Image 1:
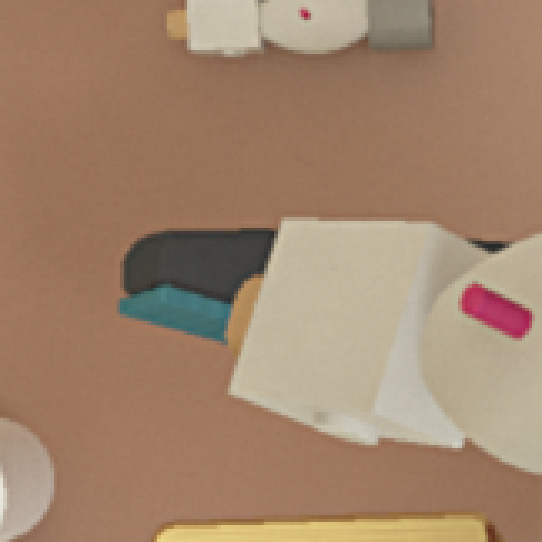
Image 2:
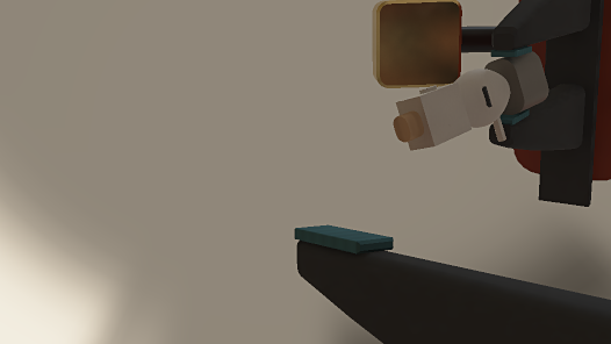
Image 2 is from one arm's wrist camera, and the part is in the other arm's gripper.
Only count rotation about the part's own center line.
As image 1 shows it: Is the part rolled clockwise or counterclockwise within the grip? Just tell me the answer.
Clockwise
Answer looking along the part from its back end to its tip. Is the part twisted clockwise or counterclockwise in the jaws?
Clockwise
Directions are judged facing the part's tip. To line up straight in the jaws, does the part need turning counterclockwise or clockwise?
Clockwise
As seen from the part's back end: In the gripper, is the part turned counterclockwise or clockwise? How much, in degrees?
Clockwise, 17 degrees
